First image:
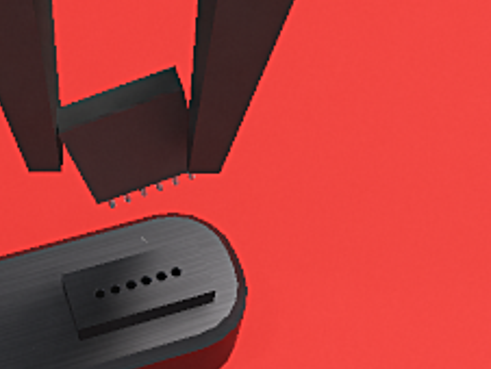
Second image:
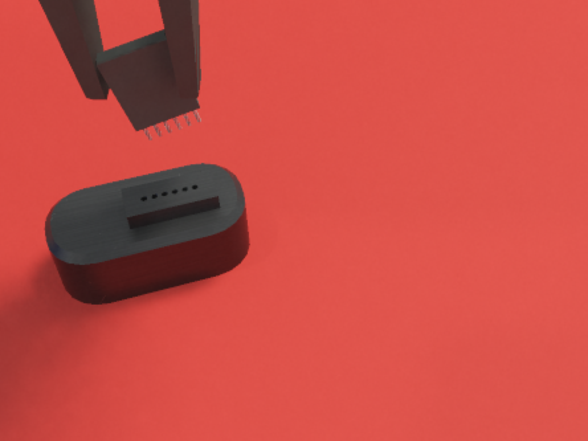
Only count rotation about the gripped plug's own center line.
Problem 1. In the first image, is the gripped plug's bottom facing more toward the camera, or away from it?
Away
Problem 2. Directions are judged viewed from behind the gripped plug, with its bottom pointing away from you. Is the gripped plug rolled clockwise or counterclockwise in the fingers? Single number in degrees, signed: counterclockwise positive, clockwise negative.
17
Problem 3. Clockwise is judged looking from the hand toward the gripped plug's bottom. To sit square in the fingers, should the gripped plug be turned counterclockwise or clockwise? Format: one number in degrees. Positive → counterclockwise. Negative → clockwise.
-17
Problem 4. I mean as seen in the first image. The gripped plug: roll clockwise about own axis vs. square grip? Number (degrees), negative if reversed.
-17
